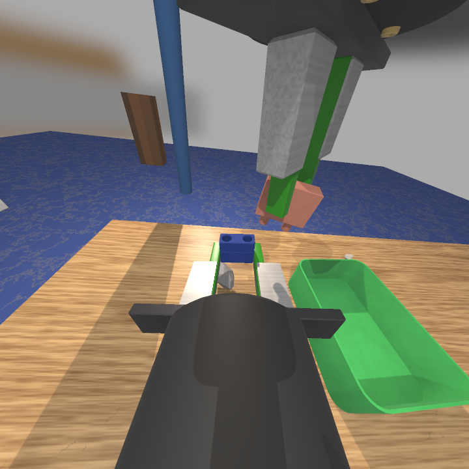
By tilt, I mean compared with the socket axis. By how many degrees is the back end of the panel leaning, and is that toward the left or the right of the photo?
11°, toward the right.
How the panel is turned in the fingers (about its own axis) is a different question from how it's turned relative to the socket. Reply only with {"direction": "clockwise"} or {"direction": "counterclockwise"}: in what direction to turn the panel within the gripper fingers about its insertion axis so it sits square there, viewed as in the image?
{"direction": "clockwise"}
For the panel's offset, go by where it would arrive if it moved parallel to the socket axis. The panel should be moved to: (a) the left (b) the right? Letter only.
a
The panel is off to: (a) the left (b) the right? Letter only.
b
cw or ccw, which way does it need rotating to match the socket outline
ccw
